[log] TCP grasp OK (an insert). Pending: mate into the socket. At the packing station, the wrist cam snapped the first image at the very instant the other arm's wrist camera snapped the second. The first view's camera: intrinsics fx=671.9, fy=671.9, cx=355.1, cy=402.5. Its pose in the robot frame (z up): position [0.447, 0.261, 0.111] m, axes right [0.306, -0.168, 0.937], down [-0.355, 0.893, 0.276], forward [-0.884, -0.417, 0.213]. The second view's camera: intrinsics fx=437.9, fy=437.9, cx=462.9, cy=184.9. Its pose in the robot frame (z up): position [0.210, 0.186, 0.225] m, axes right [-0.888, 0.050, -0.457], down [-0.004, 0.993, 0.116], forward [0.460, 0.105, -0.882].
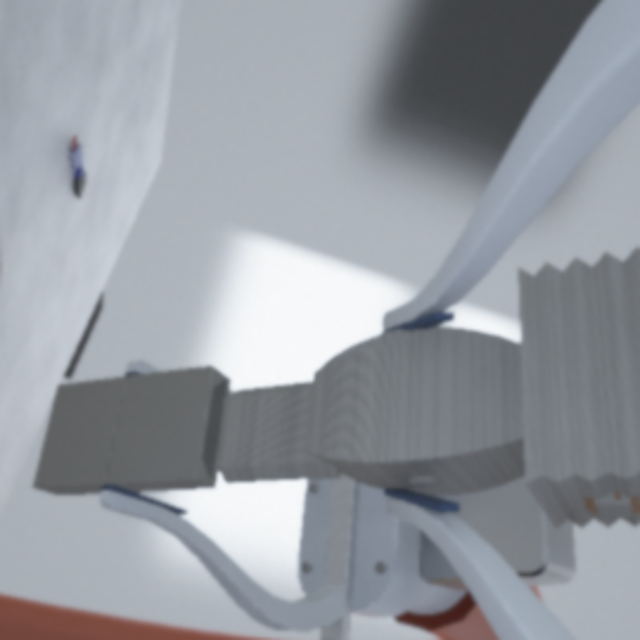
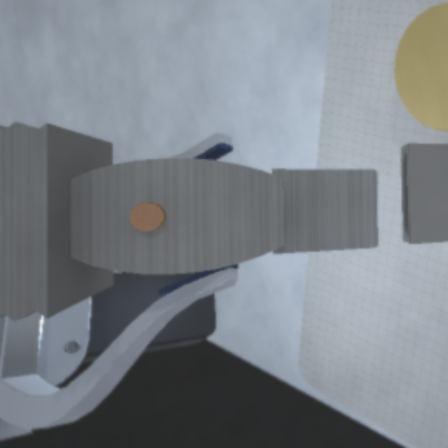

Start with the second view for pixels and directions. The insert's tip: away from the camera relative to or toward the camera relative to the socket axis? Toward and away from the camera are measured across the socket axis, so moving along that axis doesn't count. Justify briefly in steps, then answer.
The second view: leading end at (376,208), socket at (404,193)
The first view: leading end at (226,433), socket at (215,426)
Let g be the gap along the axis, d the offset away from the second view's camera, and s the offset downward in the second view
s ≈ 4.2 mm
In the second view it looks 8.7 mm out along the axis: 0.97 g + 0.25 d = 8.7
In the first view it looks 2.4 mm out along the axis: 0.82 g - 0.53 d - 0.2 s = 2.4
Solving: g = 7.5 mm, d = 5.6 mm
Answer: away
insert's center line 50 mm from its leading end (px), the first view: (430,415)
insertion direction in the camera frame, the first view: [-0.92, 0.09, 0.39]
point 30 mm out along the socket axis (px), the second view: (299,196)
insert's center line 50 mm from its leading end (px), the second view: (188,213)
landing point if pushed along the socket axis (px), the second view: (400,207)
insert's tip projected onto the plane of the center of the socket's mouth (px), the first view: (199,435)
